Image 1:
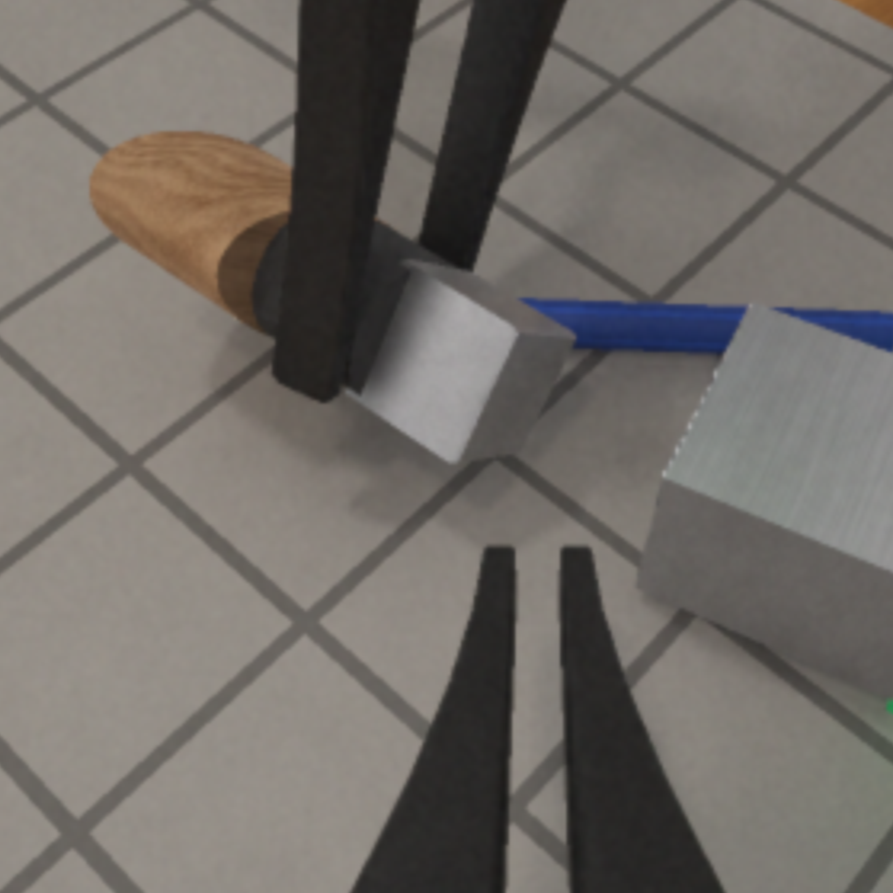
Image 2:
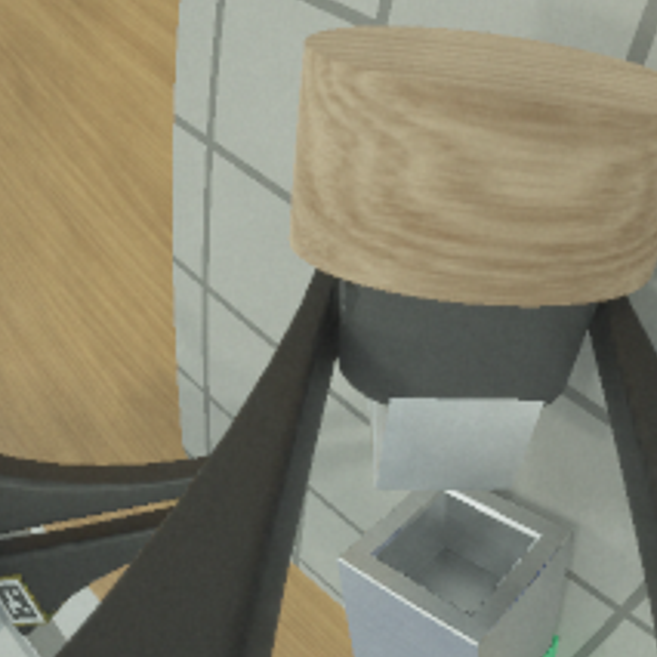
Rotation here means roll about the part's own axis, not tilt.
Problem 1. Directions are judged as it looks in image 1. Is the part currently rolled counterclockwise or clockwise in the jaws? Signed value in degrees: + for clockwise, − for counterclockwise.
9
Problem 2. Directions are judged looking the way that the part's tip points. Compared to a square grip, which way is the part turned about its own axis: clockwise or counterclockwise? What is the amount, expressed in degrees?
Counterclockwise, 9°
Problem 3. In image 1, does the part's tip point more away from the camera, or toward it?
Toward
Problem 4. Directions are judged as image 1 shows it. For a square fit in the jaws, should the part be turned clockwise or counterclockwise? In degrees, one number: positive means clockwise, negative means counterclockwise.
-9
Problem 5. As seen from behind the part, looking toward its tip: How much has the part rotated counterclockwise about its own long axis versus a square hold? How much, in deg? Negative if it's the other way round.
9
